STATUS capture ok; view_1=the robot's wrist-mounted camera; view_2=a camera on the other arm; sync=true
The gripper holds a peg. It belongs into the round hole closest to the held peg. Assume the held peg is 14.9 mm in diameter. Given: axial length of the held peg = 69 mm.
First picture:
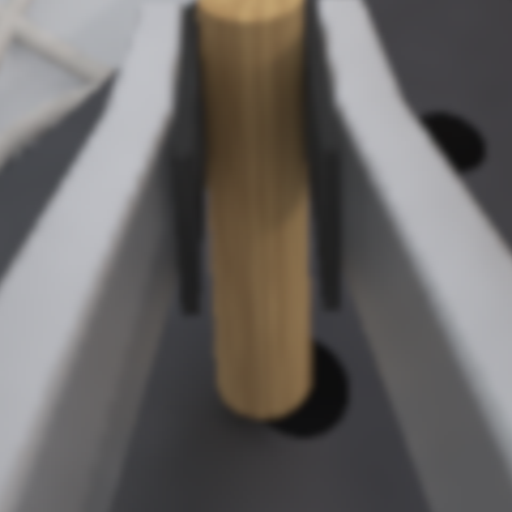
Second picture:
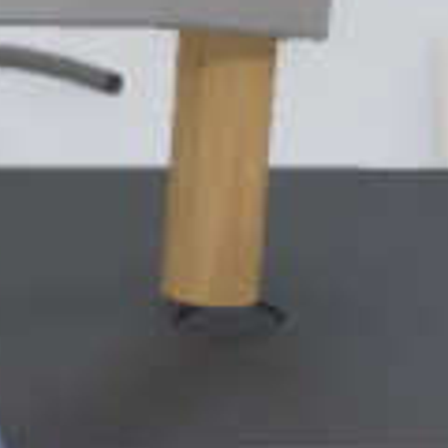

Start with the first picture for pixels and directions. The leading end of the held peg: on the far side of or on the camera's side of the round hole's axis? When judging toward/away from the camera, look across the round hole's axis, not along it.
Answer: camera's side
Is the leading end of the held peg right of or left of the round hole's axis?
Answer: left
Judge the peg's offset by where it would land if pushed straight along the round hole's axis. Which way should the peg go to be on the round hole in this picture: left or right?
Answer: right
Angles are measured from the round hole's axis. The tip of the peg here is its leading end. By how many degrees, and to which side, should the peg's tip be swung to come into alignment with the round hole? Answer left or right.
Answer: 9 degrees, left
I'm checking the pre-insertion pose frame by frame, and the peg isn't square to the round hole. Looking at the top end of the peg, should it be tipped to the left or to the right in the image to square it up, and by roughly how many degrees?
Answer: To the right, about 9°
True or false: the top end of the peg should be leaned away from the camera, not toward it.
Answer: False
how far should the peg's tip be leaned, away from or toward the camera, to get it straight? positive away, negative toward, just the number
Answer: +10°
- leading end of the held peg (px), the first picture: (263, 376)
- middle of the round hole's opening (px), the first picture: (299, 384)
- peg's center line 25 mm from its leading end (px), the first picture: (259, 248)
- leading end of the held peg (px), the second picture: (209, 295)
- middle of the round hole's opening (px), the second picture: (230, 319)
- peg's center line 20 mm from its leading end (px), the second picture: (218, 167)
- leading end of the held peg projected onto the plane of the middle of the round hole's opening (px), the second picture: (209, 306)
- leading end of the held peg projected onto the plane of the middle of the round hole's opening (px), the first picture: (262, 383)
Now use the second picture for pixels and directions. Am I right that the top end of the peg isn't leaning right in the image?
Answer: No
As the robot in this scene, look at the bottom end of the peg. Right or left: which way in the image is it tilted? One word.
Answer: left
